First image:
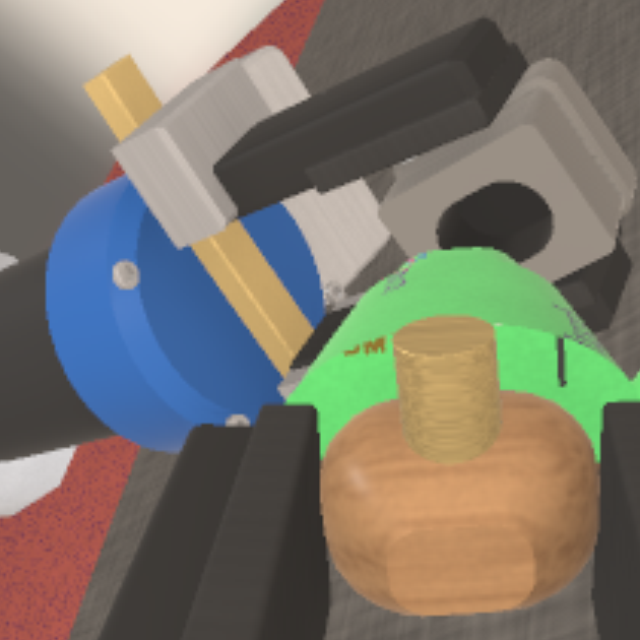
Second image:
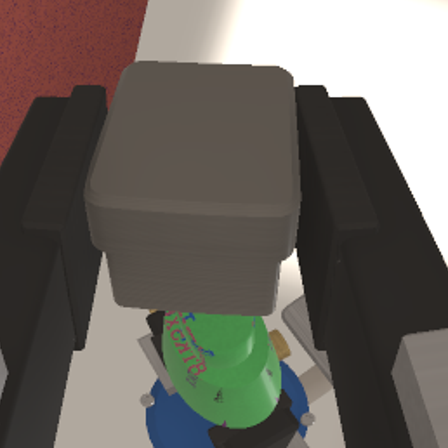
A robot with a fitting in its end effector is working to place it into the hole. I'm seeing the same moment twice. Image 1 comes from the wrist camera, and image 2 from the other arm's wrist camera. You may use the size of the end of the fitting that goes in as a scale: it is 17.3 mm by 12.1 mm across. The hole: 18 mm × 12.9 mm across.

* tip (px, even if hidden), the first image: [459, 291]
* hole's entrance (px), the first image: [494, 229]
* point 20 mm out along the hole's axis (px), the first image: [465, 303]
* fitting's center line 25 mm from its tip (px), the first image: [459, 376]
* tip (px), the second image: [213, 309]
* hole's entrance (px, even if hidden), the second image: [201, 240]
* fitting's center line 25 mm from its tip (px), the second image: [218, 345]
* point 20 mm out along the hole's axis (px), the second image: [202, 310]
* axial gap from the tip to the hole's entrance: 19.8 mm
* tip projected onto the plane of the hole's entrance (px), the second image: [213, 240]
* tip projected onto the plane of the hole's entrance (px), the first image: [488, 219]

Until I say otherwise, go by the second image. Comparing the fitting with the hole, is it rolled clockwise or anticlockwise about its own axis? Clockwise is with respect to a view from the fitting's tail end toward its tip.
clockwise

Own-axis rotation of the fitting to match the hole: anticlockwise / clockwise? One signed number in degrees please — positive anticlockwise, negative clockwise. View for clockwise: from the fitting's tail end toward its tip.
29.8

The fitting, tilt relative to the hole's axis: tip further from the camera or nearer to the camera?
nearer

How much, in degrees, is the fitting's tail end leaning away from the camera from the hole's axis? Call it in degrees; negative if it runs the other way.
15.8

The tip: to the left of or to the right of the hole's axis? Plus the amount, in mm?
right, 1.8 mm

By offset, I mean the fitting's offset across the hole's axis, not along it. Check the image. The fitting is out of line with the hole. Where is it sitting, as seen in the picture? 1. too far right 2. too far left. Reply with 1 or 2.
1

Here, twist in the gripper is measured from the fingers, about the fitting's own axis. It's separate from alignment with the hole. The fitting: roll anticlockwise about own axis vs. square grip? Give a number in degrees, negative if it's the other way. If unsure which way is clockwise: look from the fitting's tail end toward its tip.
4.2

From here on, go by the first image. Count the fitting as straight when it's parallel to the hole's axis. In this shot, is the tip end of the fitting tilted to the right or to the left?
It's tilted to the left.

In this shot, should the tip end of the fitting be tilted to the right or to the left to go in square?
It should be tilted to the right.
